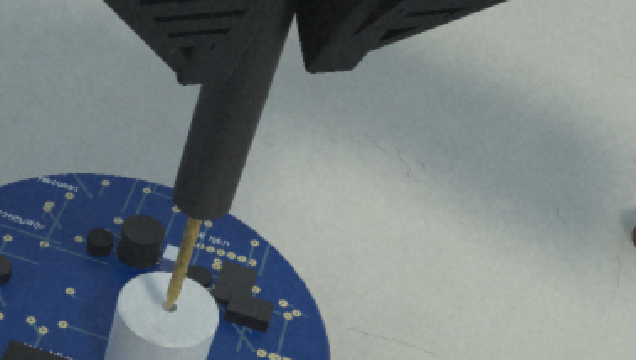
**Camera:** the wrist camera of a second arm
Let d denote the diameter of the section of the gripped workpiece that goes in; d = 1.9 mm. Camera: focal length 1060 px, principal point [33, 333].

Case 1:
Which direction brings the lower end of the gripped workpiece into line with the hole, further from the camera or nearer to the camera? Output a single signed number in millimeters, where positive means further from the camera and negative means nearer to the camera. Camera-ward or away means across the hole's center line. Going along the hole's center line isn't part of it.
+2.1
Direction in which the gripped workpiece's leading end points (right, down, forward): [-0.10, 0.63, 0.77]
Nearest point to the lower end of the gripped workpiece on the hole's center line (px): [171, 298]

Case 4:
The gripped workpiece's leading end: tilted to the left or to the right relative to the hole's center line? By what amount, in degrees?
0°
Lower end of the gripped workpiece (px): [168, 307]

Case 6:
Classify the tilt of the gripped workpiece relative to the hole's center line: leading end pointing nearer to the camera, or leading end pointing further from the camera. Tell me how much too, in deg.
Further, 2°
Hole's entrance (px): [169, 306]
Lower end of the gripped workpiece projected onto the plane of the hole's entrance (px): [166, 316]
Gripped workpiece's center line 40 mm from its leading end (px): [234, 89]
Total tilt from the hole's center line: 2°
